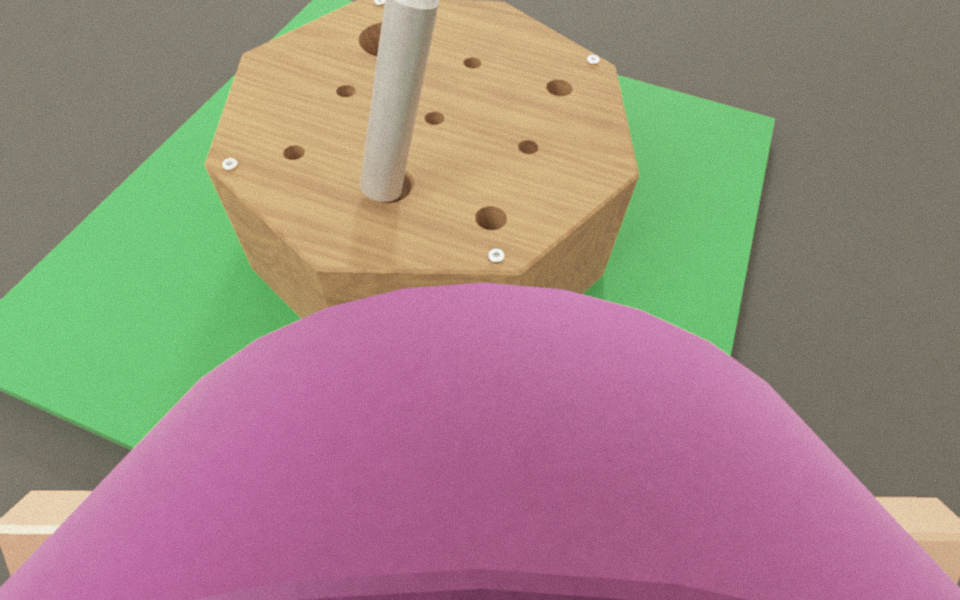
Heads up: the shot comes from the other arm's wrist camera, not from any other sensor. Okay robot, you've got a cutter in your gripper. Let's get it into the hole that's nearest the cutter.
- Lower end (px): [380, 191]
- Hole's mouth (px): [389, 184]
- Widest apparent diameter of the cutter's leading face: 33 px
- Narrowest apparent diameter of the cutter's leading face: 20 px
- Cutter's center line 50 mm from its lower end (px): [406, 38]
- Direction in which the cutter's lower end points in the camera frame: [-0.25, 0.66, 0.71]
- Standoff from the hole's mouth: 1.5 mm
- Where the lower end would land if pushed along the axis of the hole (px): [380, 194]
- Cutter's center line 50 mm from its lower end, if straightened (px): [360, 49]
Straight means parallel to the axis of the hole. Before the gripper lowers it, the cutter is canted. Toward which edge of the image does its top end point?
Right
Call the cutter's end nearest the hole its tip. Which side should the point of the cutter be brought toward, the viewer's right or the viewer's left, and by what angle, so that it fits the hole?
The viewer's right, 14°
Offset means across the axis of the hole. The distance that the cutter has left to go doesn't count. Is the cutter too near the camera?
Yes
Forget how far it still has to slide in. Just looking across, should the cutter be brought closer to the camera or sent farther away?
farther away
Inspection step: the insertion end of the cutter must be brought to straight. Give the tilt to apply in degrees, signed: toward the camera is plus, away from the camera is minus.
-7°
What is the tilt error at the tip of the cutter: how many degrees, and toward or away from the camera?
7° toward the camera
